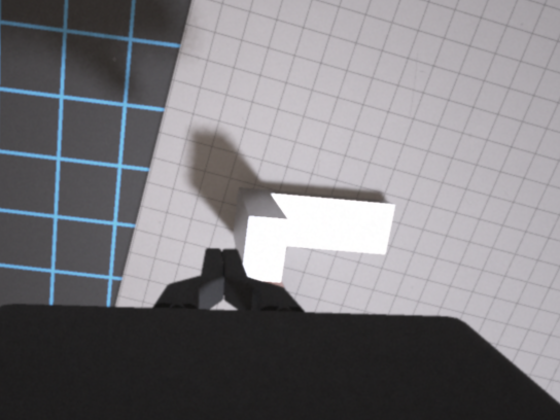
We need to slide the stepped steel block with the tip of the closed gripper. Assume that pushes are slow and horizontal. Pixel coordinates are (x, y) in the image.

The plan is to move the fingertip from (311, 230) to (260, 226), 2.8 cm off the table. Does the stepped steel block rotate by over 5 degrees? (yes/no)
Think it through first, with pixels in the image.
In the image, it goes mostly left.
The center of mass is at (287, 225).
The push's line passes through the center of mass.
Pushing left, through the center of mass, slides it with almost no turn.
Answer: no
